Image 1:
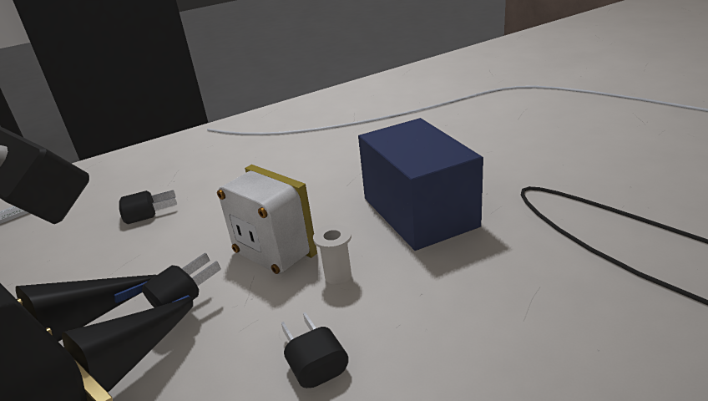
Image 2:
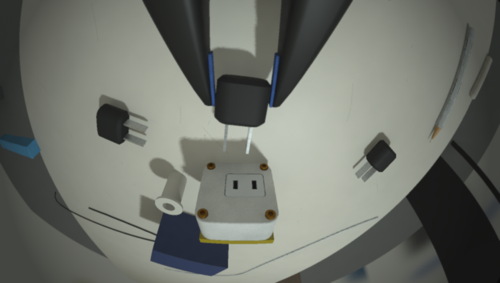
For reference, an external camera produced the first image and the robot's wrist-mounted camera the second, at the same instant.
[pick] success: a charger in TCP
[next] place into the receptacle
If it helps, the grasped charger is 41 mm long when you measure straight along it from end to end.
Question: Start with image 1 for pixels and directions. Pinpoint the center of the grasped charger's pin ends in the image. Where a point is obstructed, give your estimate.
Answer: [213, 260]

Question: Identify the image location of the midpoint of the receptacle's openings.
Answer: [245, 233]

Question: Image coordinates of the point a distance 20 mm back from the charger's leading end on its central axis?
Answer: [184, 280]

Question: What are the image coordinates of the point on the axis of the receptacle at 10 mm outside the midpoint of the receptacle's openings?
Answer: [232, 241]

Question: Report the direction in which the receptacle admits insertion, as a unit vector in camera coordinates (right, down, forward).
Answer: [0.64, -0.45, 0.62]

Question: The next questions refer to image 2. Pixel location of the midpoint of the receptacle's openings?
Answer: [244, 184]

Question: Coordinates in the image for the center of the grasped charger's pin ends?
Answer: [235, 150]

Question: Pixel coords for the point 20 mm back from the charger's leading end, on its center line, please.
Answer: [239, 117]

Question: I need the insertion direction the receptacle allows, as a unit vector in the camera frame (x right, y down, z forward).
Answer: [-0.03, 0.83, 0.56]

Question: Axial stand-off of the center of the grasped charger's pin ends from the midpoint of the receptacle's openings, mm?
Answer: 29.5 mm

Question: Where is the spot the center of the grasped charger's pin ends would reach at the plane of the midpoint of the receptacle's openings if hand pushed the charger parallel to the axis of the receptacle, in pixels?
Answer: [235, 185]

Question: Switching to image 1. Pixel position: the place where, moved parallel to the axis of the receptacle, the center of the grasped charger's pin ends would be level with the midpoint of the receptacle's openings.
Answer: [251, 236]

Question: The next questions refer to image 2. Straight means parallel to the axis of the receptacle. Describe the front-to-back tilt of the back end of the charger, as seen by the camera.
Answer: Leaning away from the camera

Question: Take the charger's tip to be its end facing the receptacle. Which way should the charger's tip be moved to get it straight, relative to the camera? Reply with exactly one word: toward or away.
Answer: away

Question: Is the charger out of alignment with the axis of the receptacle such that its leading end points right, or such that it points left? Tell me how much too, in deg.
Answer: 6 degrees left

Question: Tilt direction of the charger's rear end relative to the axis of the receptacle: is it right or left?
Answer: Right

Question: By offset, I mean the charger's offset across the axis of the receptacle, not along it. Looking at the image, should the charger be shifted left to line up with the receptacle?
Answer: No

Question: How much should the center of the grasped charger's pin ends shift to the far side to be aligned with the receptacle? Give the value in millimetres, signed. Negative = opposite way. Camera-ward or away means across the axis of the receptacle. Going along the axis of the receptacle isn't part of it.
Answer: 0.4

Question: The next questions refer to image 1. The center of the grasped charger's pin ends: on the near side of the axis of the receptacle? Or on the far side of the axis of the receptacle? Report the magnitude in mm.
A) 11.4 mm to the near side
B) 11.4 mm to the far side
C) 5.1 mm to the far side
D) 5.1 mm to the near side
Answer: D

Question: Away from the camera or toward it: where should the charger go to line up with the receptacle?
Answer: Away from it
